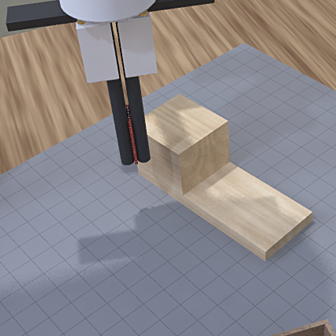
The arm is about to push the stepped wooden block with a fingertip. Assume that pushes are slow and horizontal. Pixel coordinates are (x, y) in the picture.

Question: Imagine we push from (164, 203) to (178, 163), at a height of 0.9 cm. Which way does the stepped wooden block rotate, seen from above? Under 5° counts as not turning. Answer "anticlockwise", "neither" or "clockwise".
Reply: clockwise

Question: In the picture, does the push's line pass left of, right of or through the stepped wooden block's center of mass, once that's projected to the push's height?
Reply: Left of it

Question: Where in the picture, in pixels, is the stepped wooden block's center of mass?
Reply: (196, 161)

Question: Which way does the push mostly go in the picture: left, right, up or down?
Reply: up
